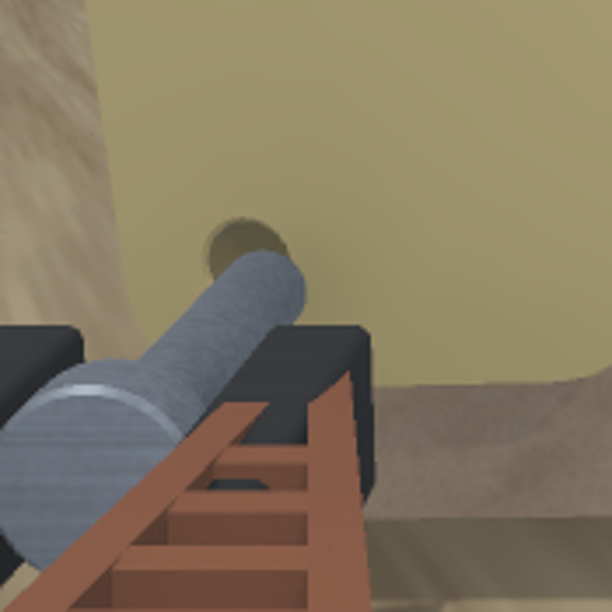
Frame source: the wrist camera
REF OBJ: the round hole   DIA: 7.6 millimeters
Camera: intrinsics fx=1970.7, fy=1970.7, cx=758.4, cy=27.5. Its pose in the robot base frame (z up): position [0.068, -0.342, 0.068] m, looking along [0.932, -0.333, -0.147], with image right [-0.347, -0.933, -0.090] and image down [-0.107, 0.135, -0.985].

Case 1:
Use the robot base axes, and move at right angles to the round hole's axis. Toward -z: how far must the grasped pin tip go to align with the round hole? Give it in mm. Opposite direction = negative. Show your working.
Move to the right ≈ -2.5 mm, along [-0.52, -0.85, -0.09]
Move toward the bottom of the picture ≈ -1.7 mm, along [0.05, 0.08, -1.00]
z: -2.5 × -0.09 + -1.7 × -1.0 = 1.9 mm
So: -1.9
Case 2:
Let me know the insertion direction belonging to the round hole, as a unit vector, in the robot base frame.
[0.86, -0.52, 0.00]
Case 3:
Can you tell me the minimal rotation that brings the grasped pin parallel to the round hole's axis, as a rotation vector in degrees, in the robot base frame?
[0, 0, -11]
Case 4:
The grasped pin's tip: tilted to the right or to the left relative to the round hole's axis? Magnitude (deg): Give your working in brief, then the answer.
Tip at (264, 291)
30 mm back along its center line: (159, 411)
If it were straight, that would be at (84, 414)
The difference has a component of 72.3 px to the right
At about 12.96 px/mm, that's 72.3 / 12.96 = 5.6 mm
Its tail end leans asin(5.6 / 30) = 11° that way, so its tip points to the left
So: Left, 11°
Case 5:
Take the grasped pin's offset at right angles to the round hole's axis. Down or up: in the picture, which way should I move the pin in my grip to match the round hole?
up
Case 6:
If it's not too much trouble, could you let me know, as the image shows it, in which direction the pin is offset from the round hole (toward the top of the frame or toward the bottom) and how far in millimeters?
Toward the bottom of the frame, 1.7 mm
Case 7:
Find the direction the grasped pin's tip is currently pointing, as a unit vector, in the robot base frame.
[0.94, -0.35, 0.00]
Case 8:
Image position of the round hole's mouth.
(246, 264)
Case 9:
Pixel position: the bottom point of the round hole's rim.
(248, 306)
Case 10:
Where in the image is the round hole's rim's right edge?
(287, 267)
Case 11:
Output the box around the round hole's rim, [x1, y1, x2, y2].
[206, 222, 287, 306]
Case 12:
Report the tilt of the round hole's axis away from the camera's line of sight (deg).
30°
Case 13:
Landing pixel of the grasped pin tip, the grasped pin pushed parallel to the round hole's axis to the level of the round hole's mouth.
(274, 285)
